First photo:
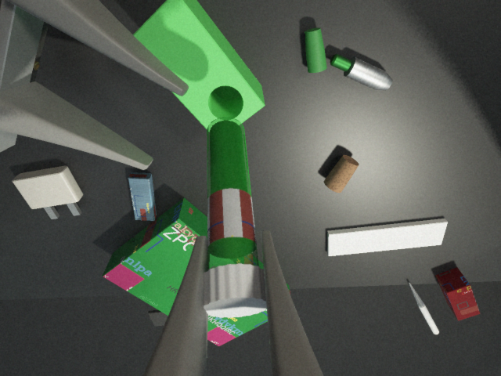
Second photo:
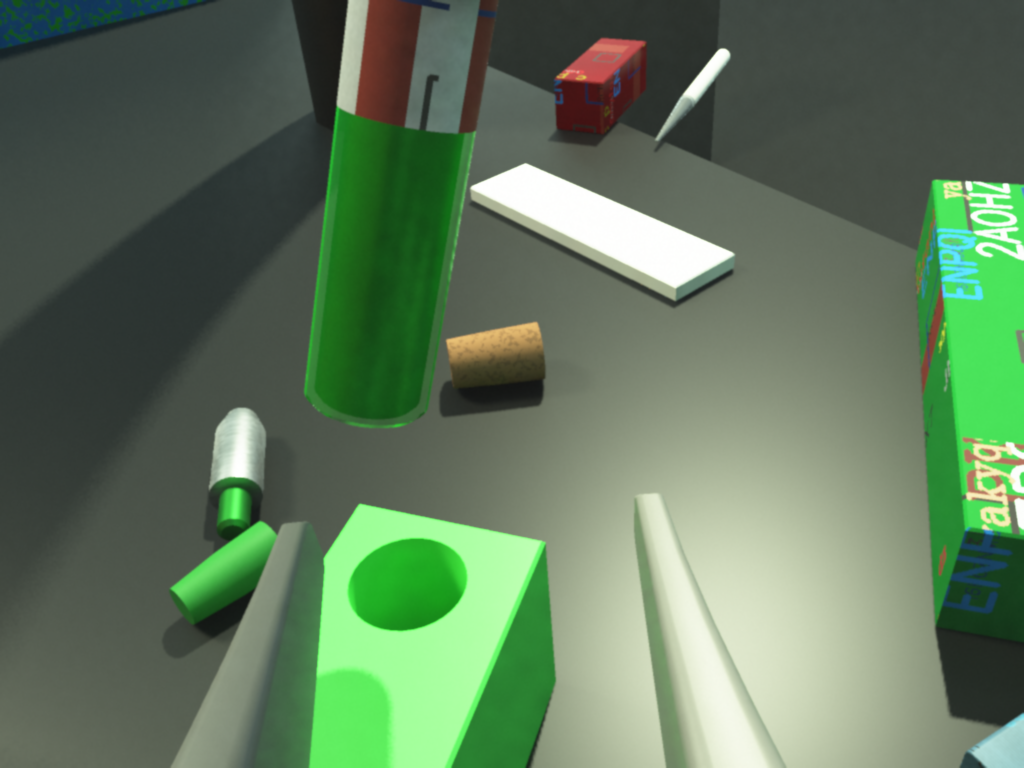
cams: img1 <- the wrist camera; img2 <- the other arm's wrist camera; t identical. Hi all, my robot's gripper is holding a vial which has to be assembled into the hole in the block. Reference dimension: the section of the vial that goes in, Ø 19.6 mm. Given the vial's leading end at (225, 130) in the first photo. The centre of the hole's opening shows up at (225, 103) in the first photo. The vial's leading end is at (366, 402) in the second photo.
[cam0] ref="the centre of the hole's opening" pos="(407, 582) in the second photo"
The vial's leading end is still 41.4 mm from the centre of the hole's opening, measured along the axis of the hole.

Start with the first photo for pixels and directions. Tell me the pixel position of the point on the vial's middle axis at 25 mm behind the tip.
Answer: (227, 167)

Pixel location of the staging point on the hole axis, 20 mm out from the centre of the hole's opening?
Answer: (224, 115)

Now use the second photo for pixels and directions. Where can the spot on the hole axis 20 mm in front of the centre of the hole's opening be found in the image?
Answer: (391, 504)

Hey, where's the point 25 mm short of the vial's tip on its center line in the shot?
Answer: (387, 251)

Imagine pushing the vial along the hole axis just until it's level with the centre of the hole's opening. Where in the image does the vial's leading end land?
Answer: (403, 576)

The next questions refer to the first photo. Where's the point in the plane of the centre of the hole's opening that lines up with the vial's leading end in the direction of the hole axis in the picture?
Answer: (228, 103)

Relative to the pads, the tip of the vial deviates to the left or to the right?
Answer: left

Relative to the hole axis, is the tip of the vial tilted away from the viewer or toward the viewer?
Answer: toward

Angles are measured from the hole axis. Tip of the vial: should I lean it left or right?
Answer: Right.

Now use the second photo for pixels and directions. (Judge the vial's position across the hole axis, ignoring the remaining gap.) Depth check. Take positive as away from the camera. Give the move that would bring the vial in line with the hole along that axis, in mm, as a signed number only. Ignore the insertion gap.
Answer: -1.5

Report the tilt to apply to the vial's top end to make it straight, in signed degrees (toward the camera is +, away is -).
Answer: +10°

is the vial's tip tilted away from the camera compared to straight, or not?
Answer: no

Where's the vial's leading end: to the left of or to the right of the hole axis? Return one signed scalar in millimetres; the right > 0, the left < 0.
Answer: -0.5
